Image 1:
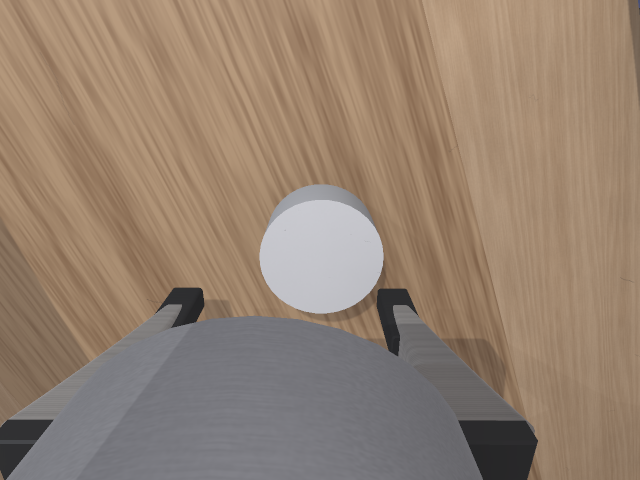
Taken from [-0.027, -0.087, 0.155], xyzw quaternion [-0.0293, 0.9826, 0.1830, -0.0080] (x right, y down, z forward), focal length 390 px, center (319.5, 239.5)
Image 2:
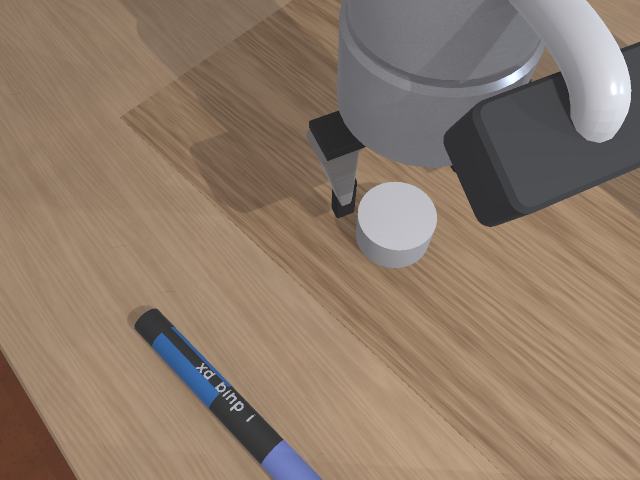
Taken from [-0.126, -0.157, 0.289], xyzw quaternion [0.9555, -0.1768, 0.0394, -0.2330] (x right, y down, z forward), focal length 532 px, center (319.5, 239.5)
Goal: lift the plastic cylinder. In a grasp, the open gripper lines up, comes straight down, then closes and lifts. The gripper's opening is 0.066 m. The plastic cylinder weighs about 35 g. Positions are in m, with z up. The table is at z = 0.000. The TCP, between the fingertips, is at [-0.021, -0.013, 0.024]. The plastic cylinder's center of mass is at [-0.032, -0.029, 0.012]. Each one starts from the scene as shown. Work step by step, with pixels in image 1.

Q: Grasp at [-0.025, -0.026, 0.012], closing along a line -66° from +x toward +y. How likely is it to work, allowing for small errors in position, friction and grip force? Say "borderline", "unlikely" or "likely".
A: Open fingertips: [271, 176] and [331, 320]
Their height above the table: 0.012 m
Way in: clear.
The fingers overlap it by 0.012 m from their tips.
Width at the pads: 0.044 m
Once gripped, the pads press on it about 10° from head-on.
Weight: about 35 g
Center of mass: [321, 247], 0.007 m horizontally from the middle of where it's gripped
The pads can hold that.
Answer: likely

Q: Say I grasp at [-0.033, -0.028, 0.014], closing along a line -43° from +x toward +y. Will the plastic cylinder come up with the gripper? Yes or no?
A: Open fingertips: [260, 192] and [377, 305]
Their height above the table: 0.014 m
Way in: clear.
The fingers overlap it by 0.010 m from their tips.
Width at the pads: 0.044 m
Once gripped, the pads press on it head-on.
Weight: about 35 g
Center of mass: [321, 247], 0.001 m horizontally from the middle of where it's gripped
The pads can hold that.
Answer: Yes

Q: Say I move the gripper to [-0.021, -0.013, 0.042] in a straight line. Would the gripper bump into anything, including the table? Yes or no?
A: Path of the gripper's tip: [290, 297] to [287, 324]
Height above the table: 0.024 m to 0.042 m
Nothing is in the way.
Answer: No

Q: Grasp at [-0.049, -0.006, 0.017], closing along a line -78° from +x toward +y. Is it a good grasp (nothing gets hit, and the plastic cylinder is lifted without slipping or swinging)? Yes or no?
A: Open fingertips: [351, 231] and [368, 372]
Their height above the table: 0.017 m
Way in: a finger hits the plastic cylinder at [362, 233].
Answer: No

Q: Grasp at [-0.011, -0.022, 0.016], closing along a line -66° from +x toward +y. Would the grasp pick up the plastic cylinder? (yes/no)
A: Open fingertips: [232, 189] and [298, 334]
Their height above the table: 0.016 m
Way in: clear.
The fingers overlap it by 0.008 m from their tips.
They only catch its edge, so the first finger pushes it aside.
Answer: no

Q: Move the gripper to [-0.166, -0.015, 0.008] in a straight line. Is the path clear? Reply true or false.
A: Path of the gripper's tip: [290, 297] to [633, 292]
Height above the table: 0.024 m to 0.008 m
After 0.027 m, a finger hits the plastic cylinder at [272, 291].
Answer: false

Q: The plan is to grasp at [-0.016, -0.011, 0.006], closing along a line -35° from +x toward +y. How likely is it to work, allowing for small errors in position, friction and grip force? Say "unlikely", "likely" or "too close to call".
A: Open fingertips: [215, 236] and [341, 322]
Their height above the table: 0.006 m
Way in: clear.
The fingers overlap it by 0.017 m from their tips.
They meet a corner or a slope.
That's too steep for friction to hold.
Answer: unlikely

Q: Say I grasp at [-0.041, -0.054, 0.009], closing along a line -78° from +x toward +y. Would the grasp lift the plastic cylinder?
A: Open fingertips: [336, 94] and [357, 264]
Their height above the table: 0.009 m
Way in: a finger hits the plastic cylinder at [362, 298].
Answer: No.
